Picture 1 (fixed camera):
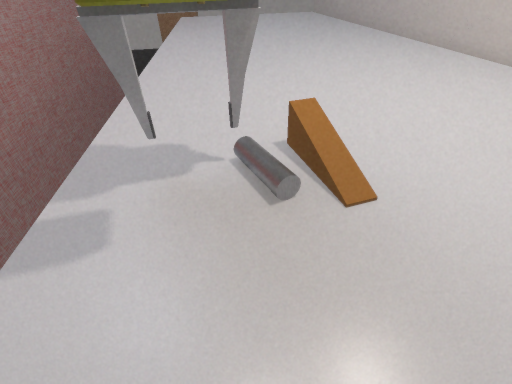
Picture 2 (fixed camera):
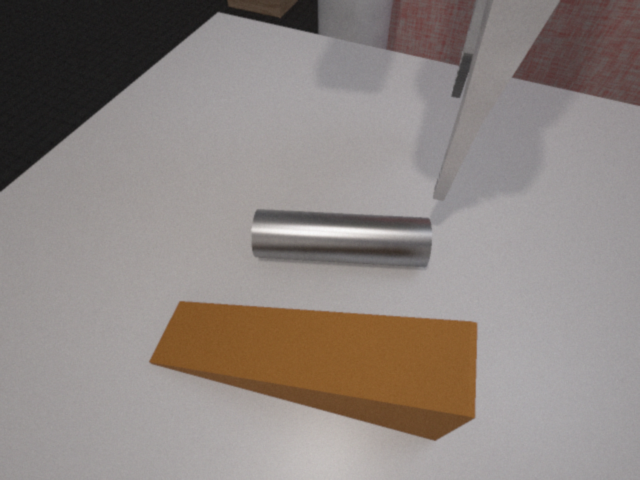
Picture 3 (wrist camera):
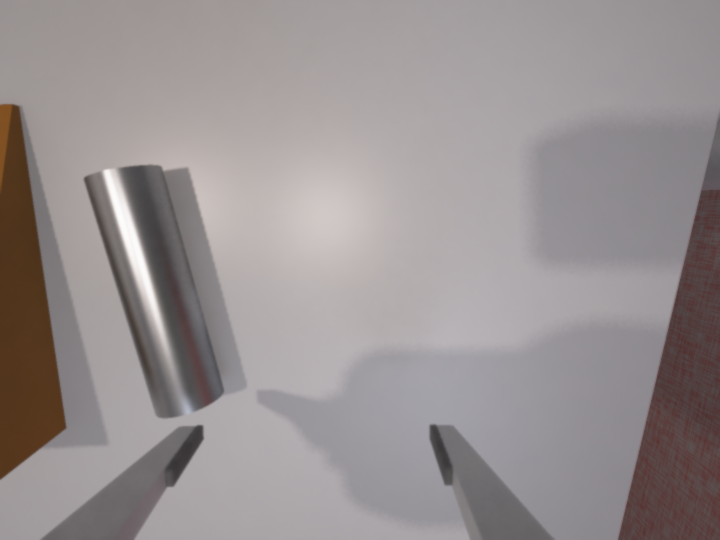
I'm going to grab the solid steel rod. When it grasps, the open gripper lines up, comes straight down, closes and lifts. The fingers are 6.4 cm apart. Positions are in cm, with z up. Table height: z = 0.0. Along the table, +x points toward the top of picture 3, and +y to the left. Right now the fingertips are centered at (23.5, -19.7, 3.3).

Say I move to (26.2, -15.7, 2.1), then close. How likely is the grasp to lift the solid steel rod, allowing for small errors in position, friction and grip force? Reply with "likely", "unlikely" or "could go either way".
unlikely

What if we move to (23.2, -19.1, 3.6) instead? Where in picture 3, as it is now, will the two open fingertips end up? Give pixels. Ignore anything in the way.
(179, 448) and (409, 447)
